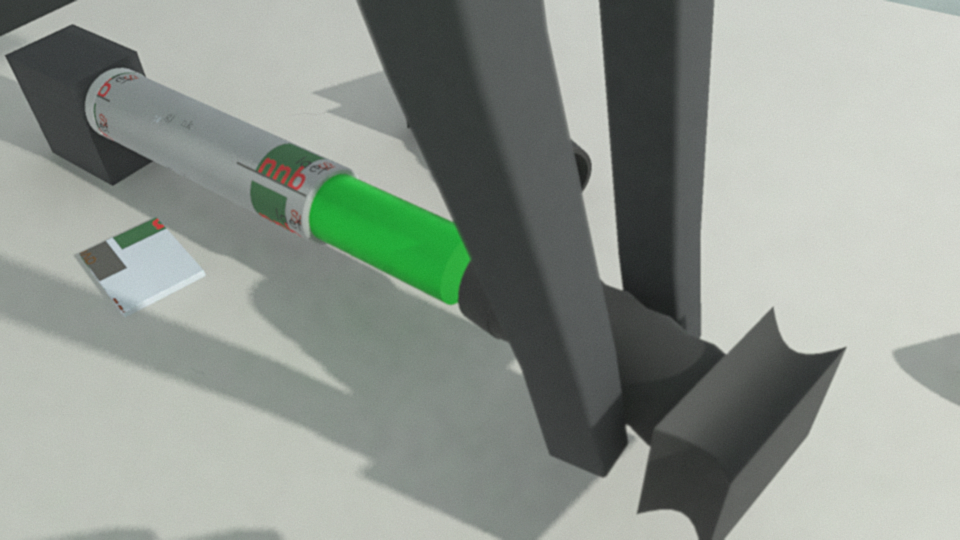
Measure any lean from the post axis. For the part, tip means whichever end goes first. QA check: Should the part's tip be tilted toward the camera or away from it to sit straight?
The tip should be tilted 6° toward the camera.
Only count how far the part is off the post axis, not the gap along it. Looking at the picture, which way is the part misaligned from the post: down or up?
Up
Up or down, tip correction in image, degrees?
Down 7°
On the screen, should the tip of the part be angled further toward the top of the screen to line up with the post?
No
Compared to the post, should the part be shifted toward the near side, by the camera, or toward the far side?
Toward the far side, 13 mm.
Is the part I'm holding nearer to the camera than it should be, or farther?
It's nearer than it should be.
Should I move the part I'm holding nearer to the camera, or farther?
I should move it farther.
